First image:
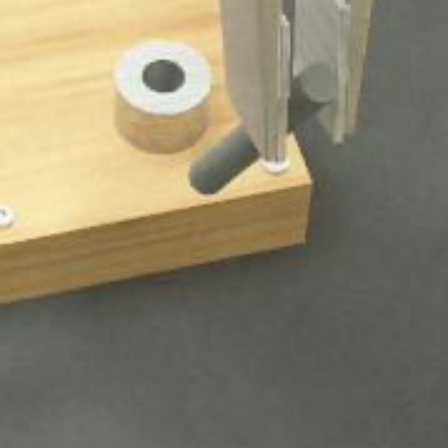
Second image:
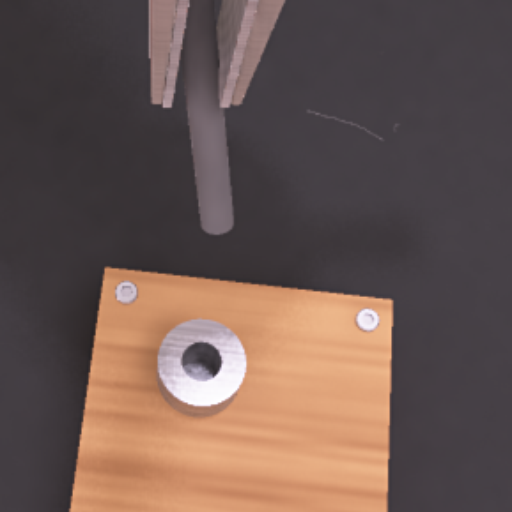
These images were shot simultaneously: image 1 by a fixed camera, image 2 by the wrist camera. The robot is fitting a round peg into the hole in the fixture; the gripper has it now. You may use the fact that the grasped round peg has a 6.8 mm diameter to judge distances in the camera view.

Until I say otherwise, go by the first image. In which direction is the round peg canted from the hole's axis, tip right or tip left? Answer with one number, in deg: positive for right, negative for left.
-17

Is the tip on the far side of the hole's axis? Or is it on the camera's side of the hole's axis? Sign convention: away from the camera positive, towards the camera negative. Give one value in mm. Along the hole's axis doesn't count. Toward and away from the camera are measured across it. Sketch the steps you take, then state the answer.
The first image: tip at [206, 176], hole at [163, 76]
The second image: tip at [217, 223], hole at [201, 361]
Let g be the gap along the axis, d the offset away from the first image's camera, and s the offset to the right in the first image
s ≈ 9.1 mm
In the first image it looks -17.5 mm out along the axis: 0.64 g + 0.77 d - 0.01 s = -17.5
In the second image it looks 28.5 mm out along the axis: 0.25 g - 0.94 d + 0.22 s = 28.5
Solving: g = 5.1 mm, d = -26.8 mm
=> -26.8

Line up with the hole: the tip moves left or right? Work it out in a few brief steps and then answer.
Tip at [206, 176], hole at [163, 76]
Gap along the axis ≈ 5.2 mm
Pushed straight in, it lands at [204, 194]
Its miss has a component of 49.8 px right
Scale that way ≈ 5.48 px/mm
Offset = 49.8 / 5.48 = 9.1 mm
=> Left

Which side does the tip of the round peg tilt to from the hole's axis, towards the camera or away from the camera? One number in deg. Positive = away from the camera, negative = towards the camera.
20
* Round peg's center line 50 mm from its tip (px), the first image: [304, 95]
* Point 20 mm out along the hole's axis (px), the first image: [168, 6]
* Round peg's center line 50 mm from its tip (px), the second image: [195, 17]
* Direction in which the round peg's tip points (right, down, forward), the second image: [0.12, 0.74, 0.66]
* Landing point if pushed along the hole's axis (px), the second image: [215, 232]

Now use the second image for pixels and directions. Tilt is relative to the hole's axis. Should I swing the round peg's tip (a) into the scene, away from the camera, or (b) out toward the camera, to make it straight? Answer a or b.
a
